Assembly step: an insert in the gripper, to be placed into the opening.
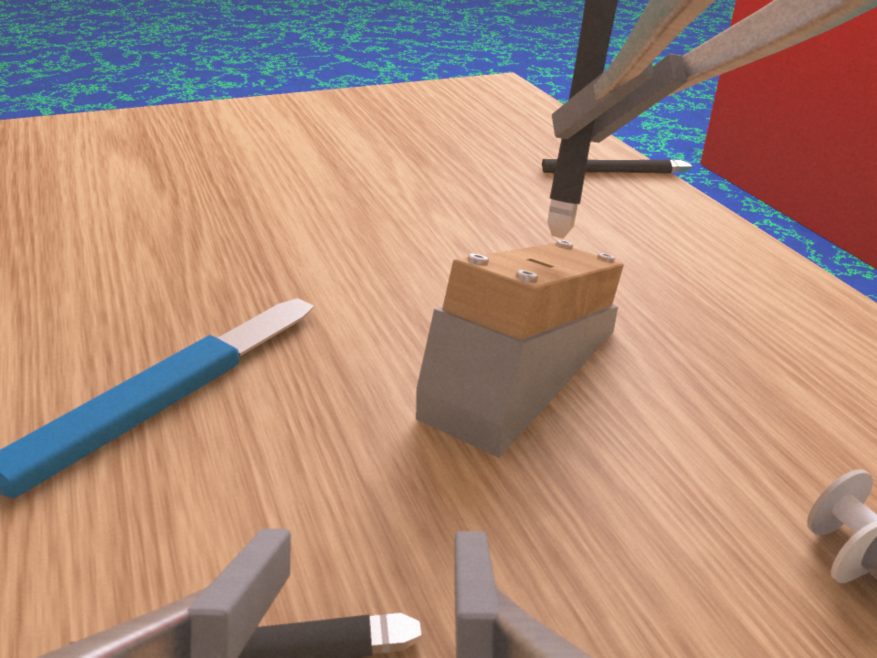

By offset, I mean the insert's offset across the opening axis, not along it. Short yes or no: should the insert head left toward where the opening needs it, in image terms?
Yes
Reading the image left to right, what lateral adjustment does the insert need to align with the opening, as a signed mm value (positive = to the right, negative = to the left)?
-3.4 mm
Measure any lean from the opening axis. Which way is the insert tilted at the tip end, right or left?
Right
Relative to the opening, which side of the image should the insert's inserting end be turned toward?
Left
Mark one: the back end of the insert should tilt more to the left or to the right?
right
